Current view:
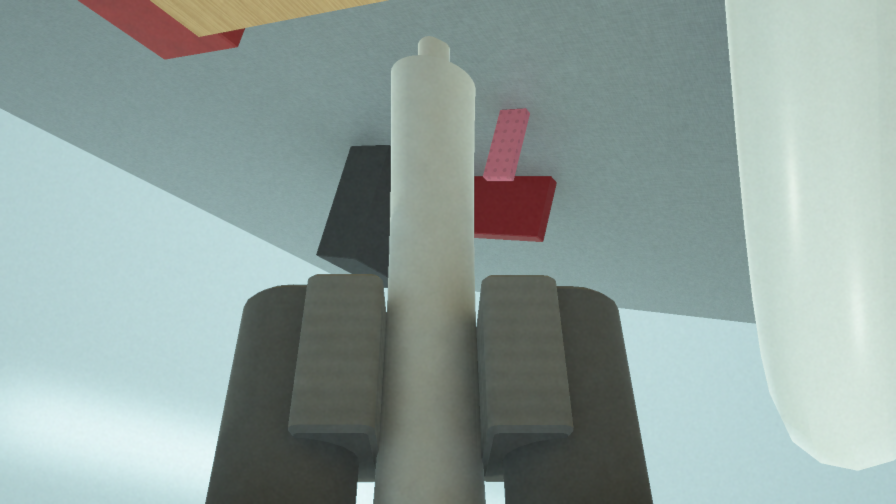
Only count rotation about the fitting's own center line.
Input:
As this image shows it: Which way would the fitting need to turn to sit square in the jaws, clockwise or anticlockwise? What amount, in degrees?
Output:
Anticlockwise, 32 degrees
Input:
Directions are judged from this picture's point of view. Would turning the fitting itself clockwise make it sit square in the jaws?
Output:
No
